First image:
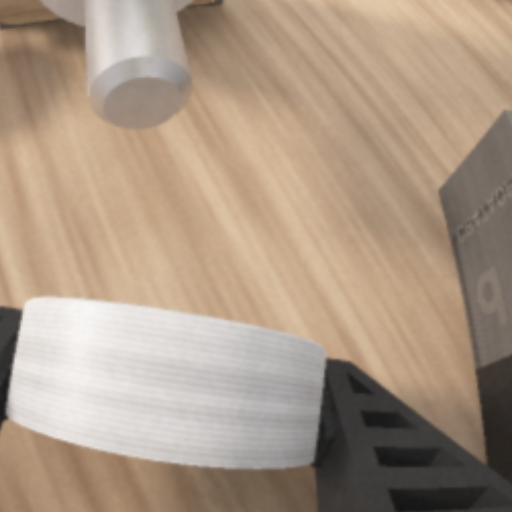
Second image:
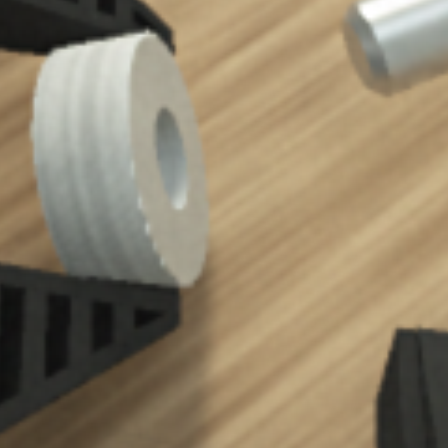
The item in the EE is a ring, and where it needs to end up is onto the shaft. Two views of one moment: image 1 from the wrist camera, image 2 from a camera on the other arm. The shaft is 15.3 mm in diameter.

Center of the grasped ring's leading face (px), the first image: (175, 332)
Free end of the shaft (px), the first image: (142, 104)
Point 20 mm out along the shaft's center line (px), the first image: (162, 228)
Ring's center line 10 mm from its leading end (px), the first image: (163, 409)
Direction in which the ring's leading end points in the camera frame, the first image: [0.13, -0.94, 0.30]
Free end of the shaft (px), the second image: (357, 55)
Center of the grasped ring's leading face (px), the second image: (172, 157)
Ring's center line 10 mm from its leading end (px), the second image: (109, 168)
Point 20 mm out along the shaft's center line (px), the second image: (232, 104)
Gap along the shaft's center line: 30.8 mm
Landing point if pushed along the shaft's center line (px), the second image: (357, 83)
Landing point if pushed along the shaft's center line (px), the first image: (142, 140)

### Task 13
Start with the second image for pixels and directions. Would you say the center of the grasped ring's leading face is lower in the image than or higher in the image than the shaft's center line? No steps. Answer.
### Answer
Lower

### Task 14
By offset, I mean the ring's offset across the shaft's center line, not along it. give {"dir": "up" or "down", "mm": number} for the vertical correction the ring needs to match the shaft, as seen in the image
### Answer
{"dir": "up", "mm": 4.0}

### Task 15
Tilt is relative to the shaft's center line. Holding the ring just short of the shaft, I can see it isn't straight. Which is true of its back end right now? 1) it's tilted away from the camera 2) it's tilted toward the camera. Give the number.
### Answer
1

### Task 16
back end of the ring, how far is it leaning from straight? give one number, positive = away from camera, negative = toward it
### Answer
+18°

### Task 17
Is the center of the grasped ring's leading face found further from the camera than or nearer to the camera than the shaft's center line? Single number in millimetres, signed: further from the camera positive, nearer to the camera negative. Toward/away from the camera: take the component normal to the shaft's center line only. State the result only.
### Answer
7.5

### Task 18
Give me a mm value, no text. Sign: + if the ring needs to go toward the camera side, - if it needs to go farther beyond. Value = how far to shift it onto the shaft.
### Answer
7.5

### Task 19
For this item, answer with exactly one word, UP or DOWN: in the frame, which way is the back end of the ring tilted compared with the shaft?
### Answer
UP

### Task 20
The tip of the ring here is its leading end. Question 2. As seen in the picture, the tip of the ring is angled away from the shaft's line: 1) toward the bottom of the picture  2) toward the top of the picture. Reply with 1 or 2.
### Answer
1

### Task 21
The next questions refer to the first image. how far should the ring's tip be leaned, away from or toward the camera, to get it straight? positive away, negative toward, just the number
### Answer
+9°

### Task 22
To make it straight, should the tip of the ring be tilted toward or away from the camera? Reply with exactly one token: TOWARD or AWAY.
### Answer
AWAY

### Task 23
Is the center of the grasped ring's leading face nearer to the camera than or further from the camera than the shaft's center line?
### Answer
Further
